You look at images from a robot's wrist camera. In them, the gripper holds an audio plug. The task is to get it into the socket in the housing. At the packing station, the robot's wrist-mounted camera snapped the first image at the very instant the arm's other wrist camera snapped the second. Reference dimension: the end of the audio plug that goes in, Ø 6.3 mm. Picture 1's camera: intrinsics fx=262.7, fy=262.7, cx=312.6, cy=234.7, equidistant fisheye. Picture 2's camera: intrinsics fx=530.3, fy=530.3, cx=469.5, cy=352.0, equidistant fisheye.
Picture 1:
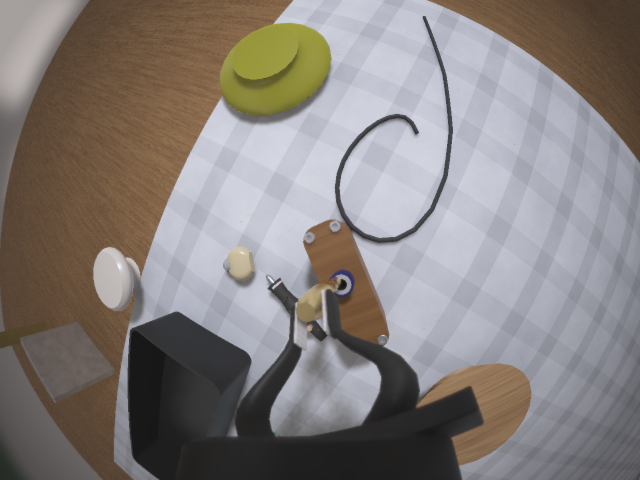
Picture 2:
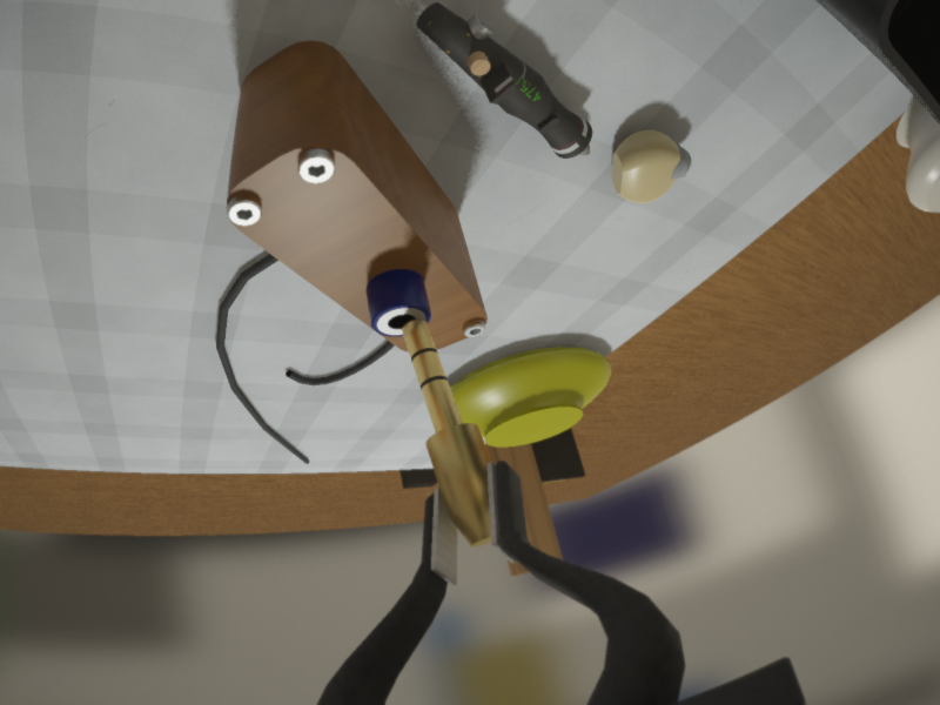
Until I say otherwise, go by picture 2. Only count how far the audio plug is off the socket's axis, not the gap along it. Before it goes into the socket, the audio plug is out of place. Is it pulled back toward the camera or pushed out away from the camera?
Pushed out
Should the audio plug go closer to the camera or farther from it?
Closer
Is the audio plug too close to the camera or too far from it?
Too far
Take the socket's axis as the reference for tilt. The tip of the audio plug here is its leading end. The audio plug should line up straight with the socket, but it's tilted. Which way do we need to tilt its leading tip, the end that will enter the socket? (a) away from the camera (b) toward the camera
b
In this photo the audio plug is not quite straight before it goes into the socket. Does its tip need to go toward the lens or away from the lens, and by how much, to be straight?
Toward the lens, 2°
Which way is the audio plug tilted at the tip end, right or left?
Left
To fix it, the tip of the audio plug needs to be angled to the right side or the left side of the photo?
It needs to be angled to the right side.
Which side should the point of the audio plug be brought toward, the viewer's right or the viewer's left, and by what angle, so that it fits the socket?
The viewer's right, 6°
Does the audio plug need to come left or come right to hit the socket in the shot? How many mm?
Left, 3 mm
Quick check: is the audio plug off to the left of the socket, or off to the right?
It's off to the right.
